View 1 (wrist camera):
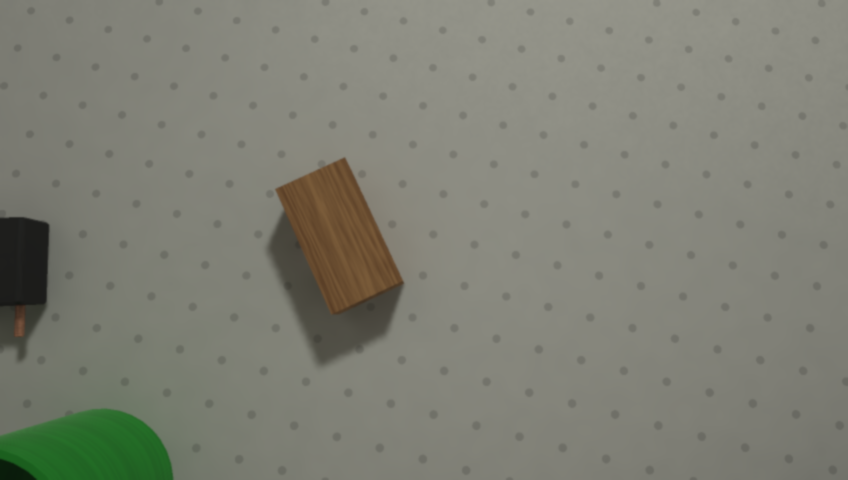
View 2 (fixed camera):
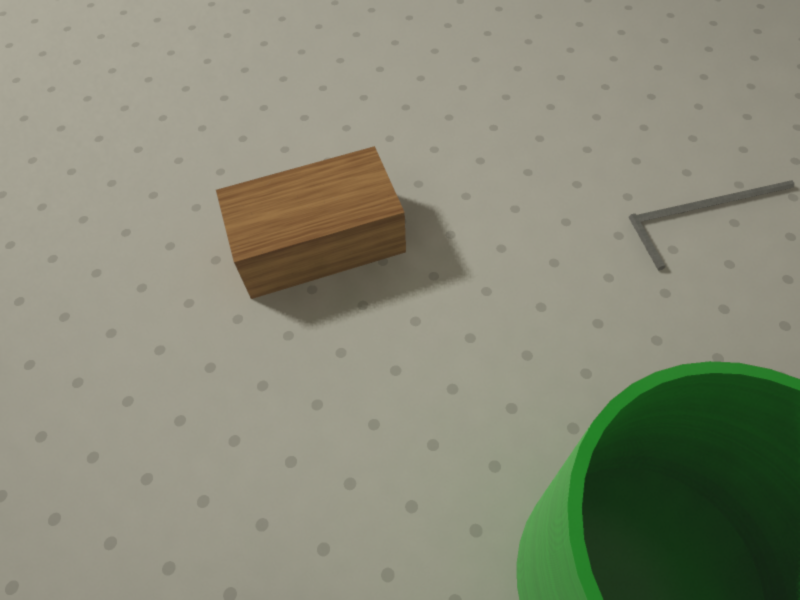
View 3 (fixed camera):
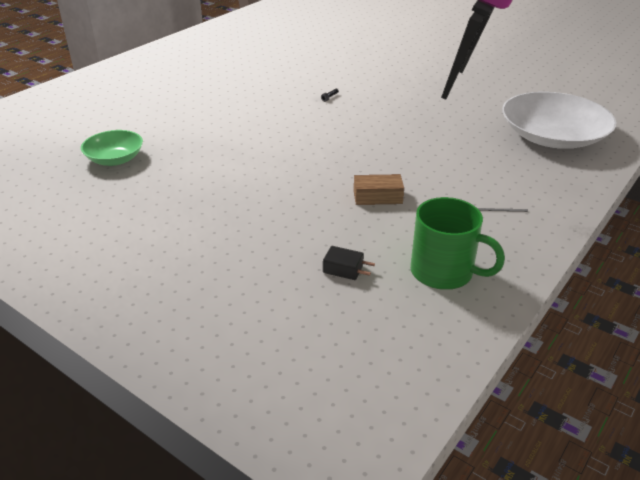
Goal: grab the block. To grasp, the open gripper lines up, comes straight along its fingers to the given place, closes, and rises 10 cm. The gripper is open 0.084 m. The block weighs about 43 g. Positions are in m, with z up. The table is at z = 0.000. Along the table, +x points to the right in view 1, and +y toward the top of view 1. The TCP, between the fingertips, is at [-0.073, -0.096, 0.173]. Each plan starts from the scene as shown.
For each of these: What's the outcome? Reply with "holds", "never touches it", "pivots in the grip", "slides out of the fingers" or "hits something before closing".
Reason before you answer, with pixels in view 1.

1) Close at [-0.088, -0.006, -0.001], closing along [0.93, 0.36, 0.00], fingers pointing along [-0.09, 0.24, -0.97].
Open fingertips: [320, 250] and [464, 195]
Their height above the table: -0.001 m
Way in: a finger hits the block at [310, 268].
Answer: hits something before closing

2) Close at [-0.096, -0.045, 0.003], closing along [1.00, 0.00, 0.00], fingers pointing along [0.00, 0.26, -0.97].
Open fingertips: [298, 293] and [456, 293]
Their height above the table: 0.003 m
Way in: clear.
The fingers overlap it by 0.026 m from their tips.
They meet a corner or a slope.
That's too steep for friction to hold.
Answer: slides out of the fingers
